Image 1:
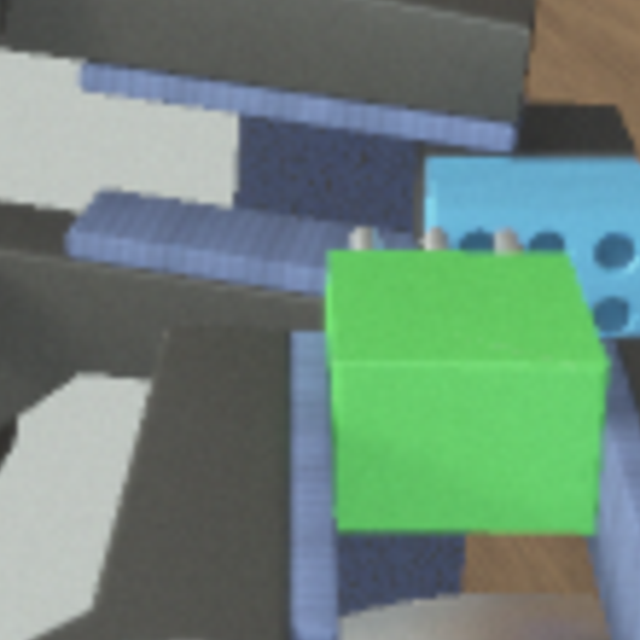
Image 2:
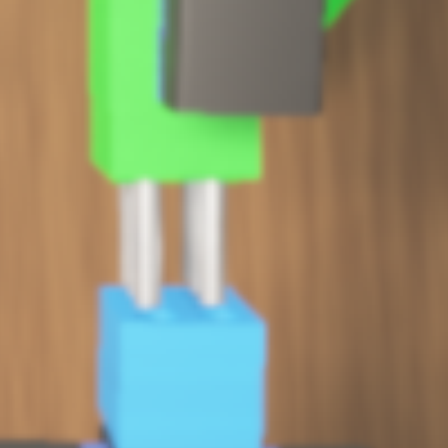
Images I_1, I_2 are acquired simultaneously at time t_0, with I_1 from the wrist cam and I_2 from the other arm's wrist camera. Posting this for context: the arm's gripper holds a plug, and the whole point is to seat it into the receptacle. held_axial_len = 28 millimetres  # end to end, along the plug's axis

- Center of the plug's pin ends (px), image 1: (435, 273)
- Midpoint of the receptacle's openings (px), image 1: (546, 284)
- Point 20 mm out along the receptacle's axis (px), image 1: (580, 410)
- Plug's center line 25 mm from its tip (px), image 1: (464, 425)
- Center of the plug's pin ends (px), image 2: (171, 292)
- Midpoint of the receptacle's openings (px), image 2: (178, 304)
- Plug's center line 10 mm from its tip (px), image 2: (170, 167)
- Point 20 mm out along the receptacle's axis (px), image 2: (184, 69)
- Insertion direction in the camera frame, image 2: [-0.02, 1.00, 0.09]
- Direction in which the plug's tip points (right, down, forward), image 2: [0.01, 1.00, 0.08]
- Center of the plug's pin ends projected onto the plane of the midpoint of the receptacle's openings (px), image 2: (170, 323)
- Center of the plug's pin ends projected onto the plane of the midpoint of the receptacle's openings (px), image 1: (432, 259)
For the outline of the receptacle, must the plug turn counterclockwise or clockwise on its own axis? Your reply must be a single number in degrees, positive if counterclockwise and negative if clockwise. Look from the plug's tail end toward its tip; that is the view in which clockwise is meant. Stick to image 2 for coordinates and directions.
0.0
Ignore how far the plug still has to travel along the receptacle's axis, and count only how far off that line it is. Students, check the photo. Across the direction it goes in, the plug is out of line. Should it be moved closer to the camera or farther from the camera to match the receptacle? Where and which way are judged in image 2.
Farther
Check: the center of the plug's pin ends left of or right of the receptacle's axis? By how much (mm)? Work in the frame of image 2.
Left, 0.6 mm
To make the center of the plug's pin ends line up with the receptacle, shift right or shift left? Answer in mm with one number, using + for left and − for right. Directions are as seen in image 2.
-0.6
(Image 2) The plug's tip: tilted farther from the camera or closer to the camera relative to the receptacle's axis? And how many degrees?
Closer, 0.1 degrees
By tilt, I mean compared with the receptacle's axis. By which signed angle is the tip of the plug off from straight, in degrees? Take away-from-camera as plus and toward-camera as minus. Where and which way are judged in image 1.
+1.7°
